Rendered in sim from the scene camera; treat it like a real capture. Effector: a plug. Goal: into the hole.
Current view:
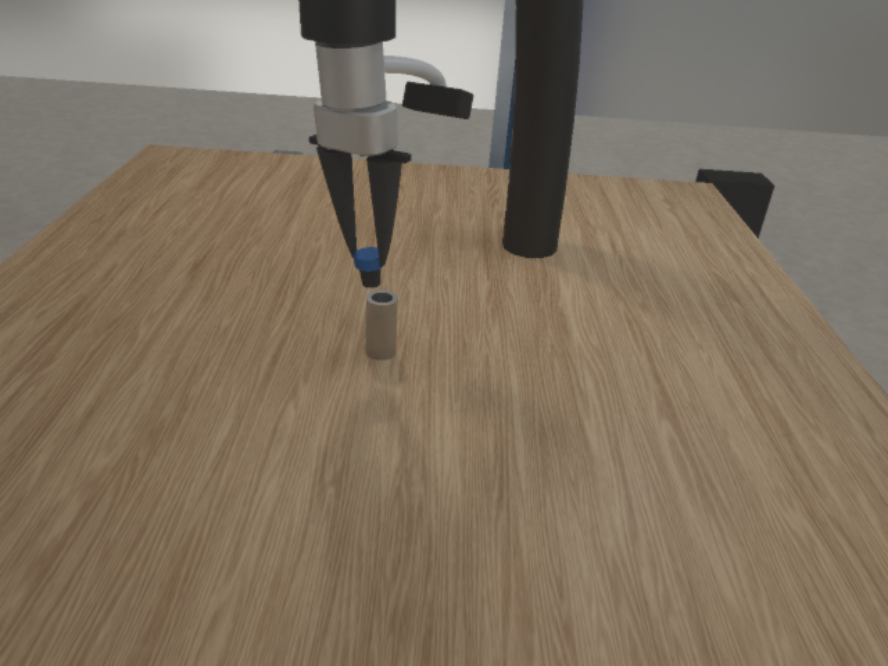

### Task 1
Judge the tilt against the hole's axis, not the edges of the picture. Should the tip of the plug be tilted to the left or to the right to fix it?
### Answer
The tip should be tilted to the left.
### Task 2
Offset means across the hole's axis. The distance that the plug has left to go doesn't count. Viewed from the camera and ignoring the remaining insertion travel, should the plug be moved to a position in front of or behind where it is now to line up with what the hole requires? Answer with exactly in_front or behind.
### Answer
behind
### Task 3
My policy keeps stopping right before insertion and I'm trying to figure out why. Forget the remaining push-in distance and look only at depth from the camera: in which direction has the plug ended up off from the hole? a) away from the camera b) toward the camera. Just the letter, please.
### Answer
b
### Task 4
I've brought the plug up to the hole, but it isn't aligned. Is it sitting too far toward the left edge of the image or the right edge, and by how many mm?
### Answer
The left edge, 10 mm
